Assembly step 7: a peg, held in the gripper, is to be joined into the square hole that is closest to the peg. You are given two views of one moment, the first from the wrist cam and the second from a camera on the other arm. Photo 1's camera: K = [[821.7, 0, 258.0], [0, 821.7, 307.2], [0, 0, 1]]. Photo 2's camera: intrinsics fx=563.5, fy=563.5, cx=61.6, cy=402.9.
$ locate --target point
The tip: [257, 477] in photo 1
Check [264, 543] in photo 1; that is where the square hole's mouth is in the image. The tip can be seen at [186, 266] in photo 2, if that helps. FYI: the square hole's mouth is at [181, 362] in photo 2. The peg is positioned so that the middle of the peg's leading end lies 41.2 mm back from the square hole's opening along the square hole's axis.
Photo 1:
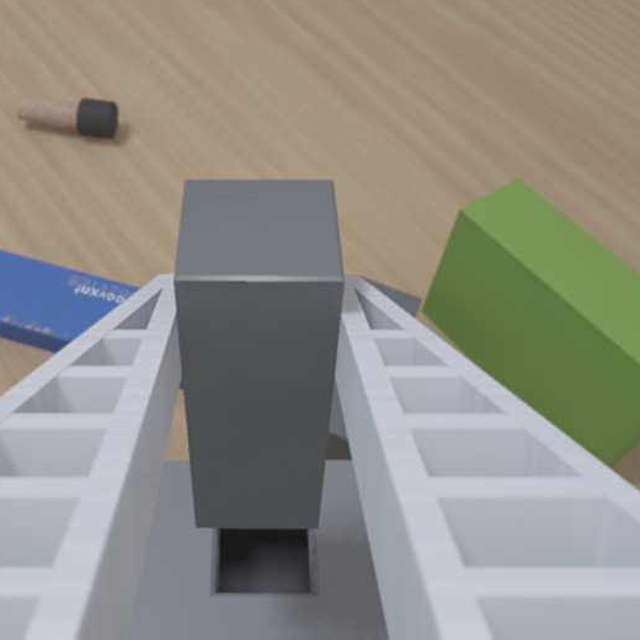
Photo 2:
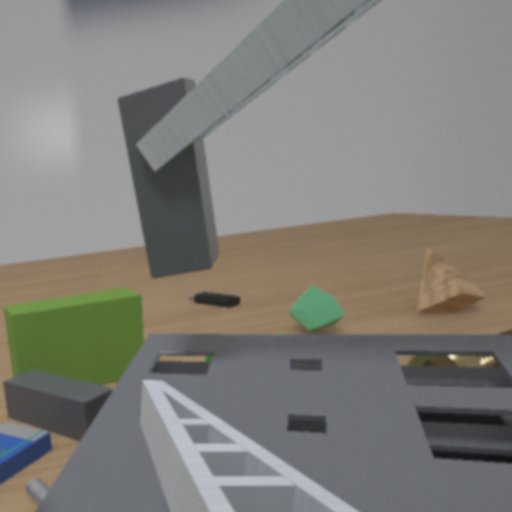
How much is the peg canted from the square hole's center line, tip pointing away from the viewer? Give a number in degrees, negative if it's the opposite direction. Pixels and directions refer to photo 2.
-2

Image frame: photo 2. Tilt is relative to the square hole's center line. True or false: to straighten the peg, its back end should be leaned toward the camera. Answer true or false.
true

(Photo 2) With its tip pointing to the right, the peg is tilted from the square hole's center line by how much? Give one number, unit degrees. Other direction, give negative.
7

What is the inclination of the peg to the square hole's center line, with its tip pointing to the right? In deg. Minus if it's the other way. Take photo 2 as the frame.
7

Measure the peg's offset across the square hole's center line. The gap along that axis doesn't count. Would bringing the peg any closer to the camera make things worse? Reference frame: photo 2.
Yes

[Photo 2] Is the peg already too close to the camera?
Yes

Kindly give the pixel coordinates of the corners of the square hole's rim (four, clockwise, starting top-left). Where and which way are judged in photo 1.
[217, 498], [311, 498], [315, 591], [214, 591]

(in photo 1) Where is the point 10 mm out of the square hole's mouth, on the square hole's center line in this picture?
[264, 526]

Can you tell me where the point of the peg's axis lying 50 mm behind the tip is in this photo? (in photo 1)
[258, 293]

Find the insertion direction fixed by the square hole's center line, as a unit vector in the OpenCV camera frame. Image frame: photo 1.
[0.00, 0.62, 0.79]

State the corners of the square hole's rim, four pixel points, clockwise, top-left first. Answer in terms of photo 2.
[160, 351], [213, 352], [205, 373], [149, 372]

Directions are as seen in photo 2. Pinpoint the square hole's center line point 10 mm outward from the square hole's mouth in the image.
[181, 340]

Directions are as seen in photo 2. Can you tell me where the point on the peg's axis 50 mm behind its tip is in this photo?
[163, 129]

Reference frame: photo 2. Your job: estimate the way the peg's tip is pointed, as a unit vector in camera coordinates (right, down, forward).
[0.25, 0.89, 0.38]

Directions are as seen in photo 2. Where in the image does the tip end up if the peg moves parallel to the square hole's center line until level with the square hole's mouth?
[189, 363]

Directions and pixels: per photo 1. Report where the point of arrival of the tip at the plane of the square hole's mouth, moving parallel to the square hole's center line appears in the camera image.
[257, 557]

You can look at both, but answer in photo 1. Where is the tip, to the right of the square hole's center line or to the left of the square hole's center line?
left

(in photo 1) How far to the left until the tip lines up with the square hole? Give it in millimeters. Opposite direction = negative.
-1.7
